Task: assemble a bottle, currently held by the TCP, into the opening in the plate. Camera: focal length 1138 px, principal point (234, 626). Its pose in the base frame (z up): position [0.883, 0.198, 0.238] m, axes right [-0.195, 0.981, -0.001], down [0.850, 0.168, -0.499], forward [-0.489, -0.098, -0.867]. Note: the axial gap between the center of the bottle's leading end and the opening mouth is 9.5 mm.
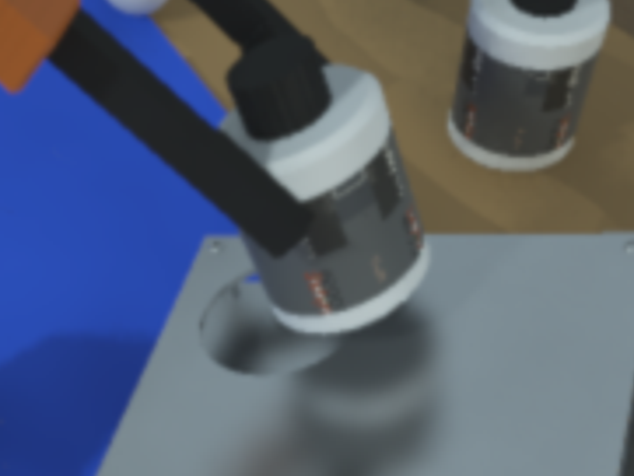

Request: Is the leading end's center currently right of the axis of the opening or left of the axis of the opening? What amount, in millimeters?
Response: right, 18.9 mm

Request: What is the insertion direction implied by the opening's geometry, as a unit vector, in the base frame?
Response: [0.02, 0.25, -0.97]

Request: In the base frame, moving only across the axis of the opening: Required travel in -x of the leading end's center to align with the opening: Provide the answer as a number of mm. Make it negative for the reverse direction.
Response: 0.8

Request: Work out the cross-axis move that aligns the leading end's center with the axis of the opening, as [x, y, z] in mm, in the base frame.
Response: [-0.8, -19.5, -5.1]

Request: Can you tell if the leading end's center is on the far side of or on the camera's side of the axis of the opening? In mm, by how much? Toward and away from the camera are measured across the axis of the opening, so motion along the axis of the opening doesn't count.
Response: camera's side, 7.2 mm

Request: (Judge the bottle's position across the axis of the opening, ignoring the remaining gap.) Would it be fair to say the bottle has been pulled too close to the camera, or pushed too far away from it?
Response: pulled

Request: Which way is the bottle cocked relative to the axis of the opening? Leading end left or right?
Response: right

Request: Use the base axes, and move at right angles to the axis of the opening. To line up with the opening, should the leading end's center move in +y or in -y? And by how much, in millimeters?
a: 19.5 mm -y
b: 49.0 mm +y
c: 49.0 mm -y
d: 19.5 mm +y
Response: a

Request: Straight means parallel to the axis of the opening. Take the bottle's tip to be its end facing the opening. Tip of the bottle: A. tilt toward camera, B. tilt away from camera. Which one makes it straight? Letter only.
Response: B

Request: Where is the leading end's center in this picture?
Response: (351, 283)

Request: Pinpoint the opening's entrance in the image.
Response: (280, 314)

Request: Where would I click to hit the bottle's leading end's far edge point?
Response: (341, 244)

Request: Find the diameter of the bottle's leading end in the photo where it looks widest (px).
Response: 149 px

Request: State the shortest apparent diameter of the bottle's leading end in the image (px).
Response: 82 px

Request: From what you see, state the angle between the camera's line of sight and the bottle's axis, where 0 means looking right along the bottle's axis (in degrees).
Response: 57°

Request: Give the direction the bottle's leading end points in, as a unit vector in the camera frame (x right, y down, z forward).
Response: [0.37, 0.59, 0.72]

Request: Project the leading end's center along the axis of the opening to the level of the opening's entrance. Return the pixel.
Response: (357, 313)
